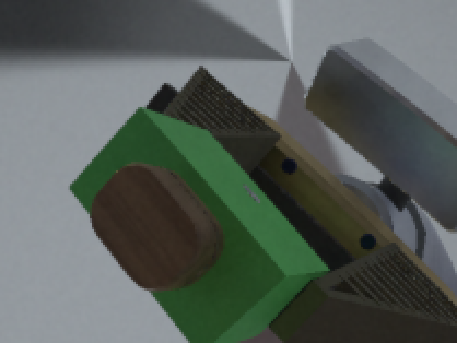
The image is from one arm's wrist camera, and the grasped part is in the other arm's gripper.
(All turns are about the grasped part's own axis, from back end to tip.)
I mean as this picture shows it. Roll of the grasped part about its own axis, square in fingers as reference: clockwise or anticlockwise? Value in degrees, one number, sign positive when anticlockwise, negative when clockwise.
-5
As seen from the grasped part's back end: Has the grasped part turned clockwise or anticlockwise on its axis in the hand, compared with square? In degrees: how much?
5° anticlockwise
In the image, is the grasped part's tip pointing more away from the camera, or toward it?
Toward
